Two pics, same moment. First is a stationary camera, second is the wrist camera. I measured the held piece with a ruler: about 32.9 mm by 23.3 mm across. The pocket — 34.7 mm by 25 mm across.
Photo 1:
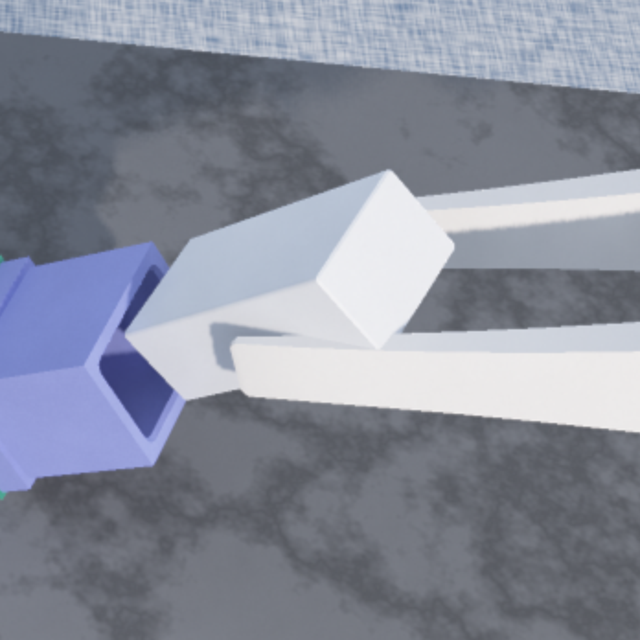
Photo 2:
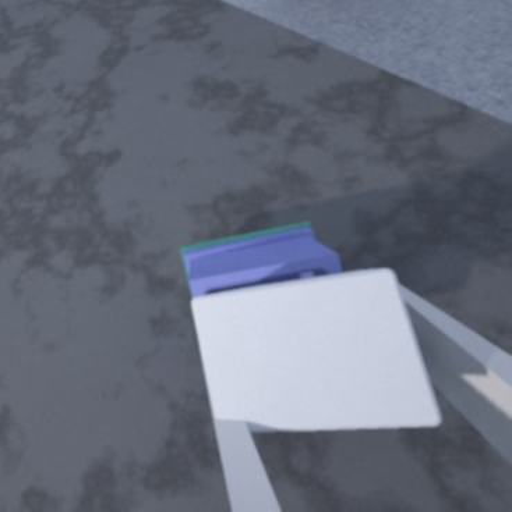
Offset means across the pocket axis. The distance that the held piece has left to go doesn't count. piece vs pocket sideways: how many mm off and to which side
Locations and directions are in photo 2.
9.1 mm, right
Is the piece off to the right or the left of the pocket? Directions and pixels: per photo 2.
It's off to the right.
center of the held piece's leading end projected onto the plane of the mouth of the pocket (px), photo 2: [307, 314]
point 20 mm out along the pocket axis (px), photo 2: [286, 344]
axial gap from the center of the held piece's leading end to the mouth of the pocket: 6.5 mm
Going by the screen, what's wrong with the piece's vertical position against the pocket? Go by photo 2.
It's high
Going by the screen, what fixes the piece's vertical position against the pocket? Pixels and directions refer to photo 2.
Bring it lower
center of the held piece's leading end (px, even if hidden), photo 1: [188, 319]
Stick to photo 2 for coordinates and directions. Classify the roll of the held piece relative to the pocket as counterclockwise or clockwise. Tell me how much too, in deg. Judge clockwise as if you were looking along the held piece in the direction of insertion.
0°
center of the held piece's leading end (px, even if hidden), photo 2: [313, 320]
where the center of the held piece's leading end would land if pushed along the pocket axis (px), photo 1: [165, 323]
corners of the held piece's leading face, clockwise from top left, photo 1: [191, 239], [250, 304], [185, 399], [124, 335]
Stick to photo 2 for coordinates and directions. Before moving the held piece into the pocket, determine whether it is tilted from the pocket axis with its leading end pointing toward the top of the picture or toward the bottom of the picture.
down
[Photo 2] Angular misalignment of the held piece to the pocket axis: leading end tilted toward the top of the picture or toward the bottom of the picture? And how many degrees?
10° down
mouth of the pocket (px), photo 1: [152, 352]
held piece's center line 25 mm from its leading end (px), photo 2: [310, 329]
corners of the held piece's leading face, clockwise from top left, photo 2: [245, 289], [364, 271], [391, 356], [263, 367]
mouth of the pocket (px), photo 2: [274, 322]
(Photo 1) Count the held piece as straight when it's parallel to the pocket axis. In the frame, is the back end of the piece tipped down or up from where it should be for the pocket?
up
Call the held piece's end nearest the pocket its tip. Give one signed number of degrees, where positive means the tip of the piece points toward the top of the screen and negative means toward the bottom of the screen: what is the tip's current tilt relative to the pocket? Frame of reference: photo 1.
-4
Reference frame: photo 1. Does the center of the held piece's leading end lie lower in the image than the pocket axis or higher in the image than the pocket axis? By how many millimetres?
6.5 mm higher
